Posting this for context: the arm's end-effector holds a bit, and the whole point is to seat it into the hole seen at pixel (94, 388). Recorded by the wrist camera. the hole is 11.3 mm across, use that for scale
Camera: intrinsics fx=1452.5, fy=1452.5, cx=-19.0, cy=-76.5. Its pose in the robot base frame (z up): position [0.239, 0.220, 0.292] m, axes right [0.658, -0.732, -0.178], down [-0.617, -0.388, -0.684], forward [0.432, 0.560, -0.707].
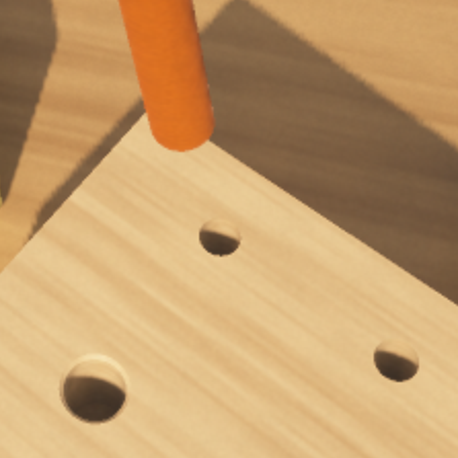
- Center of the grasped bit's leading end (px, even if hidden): x=182, y=126
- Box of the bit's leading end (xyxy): [157, 104, 208, 148]
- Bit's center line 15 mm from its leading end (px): x=170, y=67
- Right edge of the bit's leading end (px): x=208, y=125
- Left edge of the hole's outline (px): x=63, y=387
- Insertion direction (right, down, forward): [0.08, 0.63, 0.77]
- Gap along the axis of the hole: 84 mm
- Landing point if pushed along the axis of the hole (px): x=169, y=370
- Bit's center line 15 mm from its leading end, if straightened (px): x=186, y=64
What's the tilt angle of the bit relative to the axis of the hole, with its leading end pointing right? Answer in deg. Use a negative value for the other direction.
8
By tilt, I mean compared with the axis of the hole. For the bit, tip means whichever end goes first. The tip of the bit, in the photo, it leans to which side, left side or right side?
right
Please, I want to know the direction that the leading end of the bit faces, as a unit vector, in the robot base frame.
[0.10, 0.04, -0.99]
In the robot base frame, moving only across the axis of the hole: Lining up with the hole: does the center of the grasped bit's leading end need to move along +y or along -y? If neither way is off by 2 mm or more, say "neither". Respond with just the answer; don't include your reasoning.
+y
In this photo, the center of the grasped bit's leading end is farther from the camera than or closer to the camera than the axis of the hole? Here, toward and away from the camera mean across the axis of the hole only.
Farther
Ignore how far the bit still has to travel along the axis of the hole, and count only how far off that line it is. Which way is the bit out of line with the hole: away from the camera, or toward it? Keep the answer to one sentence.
It is out of line away from the camera.
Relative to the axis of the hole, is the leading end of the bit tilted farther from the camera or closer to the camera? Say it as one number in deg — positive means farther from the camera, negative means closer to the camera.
1
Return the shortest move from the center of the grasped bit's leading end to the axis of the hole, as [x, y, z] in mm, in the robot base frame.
[-11.2, 8.3, 1.1]
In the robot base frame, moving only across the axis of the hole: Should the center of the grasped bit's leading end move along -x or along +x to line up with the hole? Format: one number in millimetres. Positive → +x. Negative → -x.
-11
